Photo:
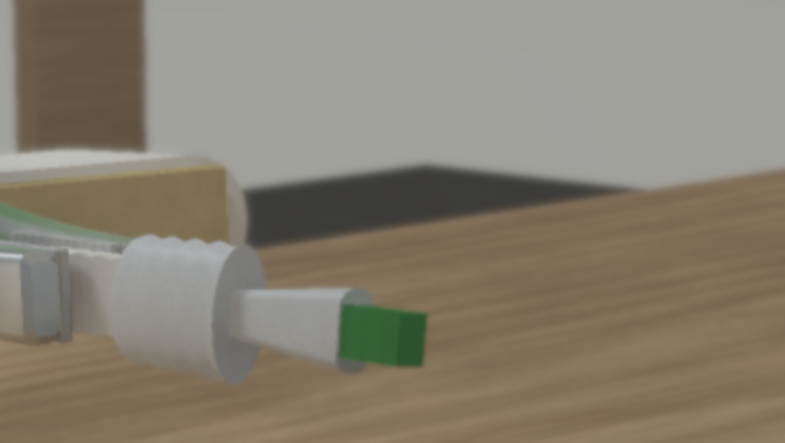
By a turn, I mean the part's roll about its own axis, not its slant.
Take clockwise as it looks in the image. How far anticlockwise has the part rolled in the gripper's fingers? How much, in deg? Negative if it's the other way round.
-8
